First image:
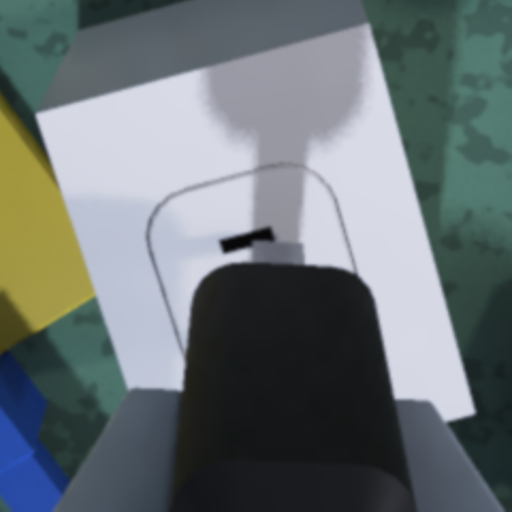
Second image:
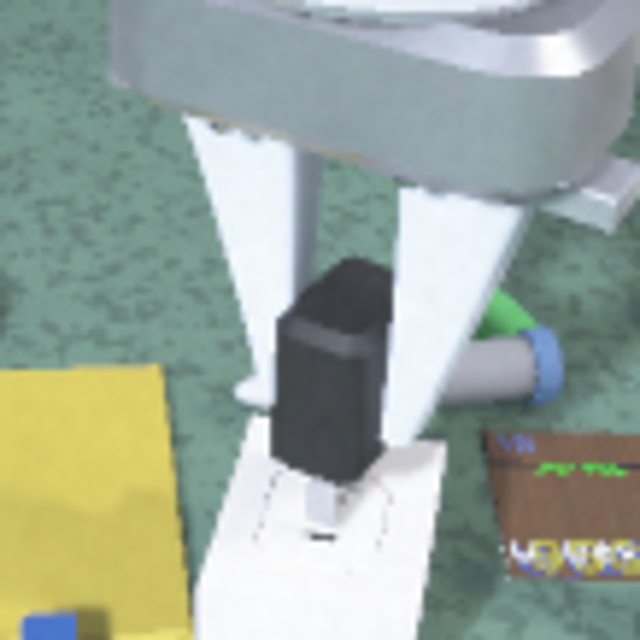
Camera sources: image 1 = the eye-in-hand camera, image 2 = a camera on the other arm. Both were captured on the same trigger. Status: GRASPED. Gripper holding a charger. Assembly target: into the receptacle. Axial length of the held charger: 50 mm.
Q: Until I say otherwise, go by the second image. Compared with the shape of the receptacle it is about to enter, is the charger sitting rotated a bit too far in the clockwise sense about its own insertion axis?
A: Yes
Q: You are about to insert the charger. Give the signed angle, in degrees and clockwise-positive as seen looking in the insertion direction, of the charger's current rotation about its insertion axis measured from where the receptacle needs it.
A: +19°
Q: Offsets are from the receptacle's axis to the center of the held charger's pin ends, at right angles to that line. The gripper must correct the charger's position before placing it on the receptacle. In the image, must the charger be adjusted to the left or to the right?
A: To the left
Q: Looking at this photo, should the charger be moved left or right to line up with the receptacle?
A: It should be moved left.
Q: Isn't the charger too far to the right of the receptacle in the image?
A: Yes
